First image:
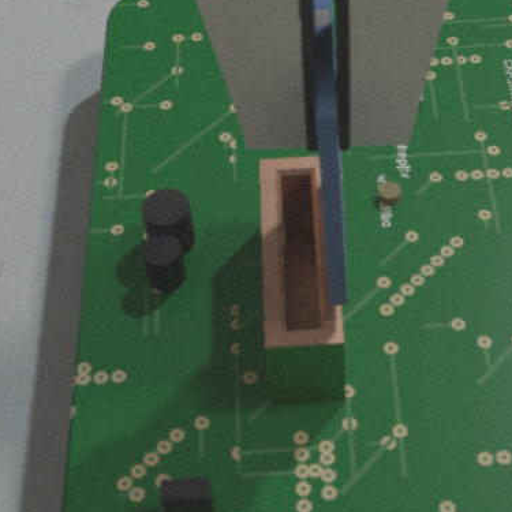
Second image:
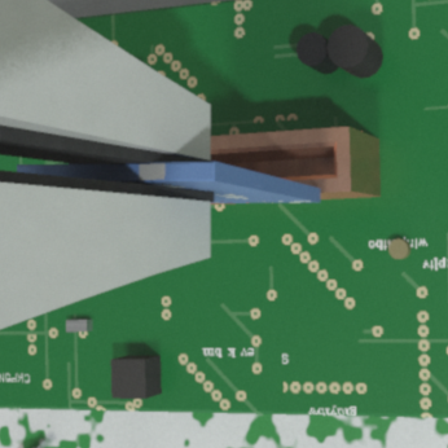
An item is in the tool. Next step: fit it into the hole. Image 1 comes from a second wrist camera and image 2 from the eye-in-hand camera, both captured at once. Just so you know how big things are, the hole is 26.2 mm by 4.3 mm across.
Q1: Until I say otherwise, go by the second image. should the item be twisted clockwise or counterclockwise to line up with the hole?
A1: counterclockwise
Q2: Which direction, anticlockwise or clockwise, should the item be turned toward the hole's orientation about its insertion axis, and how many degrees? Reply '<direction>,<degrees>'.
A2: anticlockwise,2
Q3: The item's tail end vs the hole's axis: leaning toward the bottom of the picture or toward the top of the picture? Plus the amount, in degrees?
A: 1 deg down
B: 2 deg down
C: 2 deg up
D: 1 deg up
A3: C
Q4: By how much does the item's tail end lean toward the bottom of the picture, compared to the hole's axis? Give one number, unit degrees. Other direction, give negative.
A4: -2
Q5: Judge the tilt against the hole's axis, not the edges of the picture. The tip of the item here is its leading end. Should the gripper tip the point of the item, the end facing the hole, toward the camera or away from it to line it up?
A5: Toward the camera
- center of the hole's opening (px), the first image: (299, 245)
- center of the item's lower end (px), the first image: (336, 235)
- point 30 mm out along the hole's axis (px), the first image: (286, 81)
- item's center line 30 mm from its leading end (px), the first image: (324, 57)
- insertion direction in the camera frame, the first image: [0.02, 0.64, 0.76]
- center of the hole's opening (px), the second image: (254, 164)
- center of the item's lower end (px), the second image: (246, 196)
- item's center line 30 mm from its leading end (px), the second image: (123, 174)
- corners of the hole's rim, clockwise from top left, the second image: (179, 155), (332, 145), (333, 174), (180, 182)
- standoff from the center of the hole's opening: 2.1 mm
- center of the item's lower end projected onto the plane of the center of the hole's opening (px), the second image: (253, 197)
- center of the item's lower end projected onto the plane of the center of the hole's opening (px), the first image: (337, 245)
